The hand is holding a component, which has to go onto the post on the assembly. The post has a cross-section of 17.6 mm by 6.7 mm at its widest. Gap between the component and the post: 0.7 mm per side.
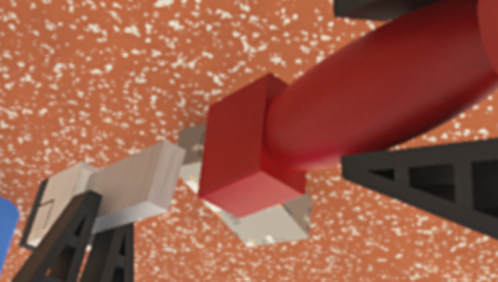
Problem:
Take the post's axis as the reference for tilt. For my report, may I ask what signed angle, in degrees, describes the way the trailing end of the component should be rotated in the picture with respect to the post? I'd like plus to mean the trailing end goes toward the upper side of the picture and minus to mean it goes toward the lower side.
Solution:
-3.7°
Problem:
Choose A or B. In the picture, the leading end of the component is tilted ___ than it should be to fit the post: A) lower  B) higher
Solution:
A
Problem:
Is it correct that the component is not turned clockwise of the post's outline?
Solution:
Yes
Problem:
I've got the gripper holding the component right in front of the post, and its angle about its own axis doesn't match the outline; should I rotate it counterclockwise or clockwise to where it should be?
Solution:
Rotate it 1.8° clockwise.
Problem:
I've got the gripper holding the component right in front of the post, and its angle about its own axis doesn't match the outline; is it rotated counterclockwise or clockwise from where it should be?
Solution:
It's rotated 1.8° counterclockwise from where it should be.
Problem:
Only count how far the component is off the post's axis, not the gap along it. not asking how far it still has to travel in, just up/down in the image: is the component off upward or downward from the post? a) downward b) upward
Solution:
a
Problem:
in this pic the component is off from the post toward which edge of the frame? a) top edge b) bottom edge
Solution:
b
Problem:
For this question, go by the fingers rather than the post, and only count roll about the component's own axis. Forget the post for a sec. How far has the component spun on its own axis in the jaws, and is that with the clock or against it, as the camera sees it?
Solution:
25.5 degrees with the clock
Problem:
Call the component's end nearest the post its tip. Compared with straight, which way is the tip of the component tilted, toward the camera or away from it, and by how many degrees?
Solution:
Toward the camera, 11.3°
